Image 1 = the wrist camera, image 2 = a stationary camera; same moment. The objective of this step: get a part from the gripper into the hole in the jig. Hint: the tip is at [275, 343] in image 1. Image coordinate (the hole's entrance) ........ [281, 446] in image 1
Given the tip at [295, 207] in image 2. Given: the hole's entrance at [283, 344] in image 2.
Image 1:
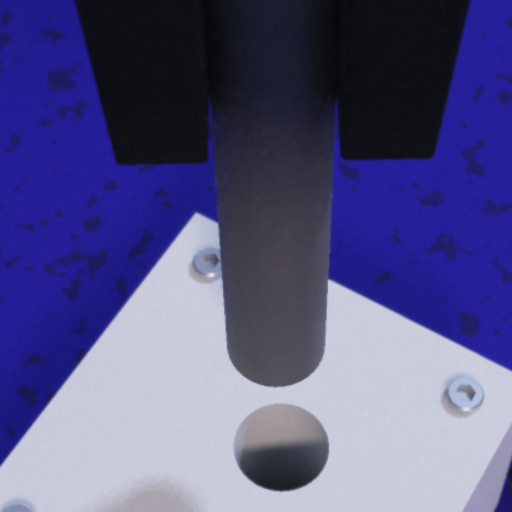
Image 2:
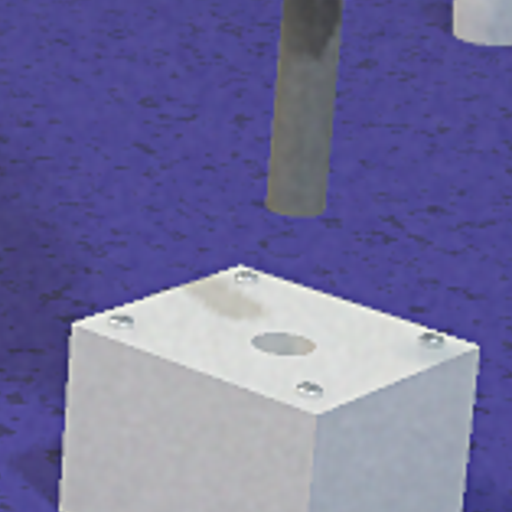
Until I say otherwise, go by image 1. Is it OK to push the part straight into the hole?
Yes. It's lined up and straight, so push it straight in.
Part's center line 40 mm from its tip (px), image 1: [272, 60]
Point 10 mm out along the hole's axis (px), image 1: [280, 402]
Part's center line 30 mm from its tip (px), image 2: [311, 18]
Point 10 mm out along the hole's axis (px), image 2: [289, 283]
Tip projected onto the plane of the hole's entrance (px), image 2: [283, 343]
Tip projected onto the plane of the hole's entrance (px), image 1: [277, 447]
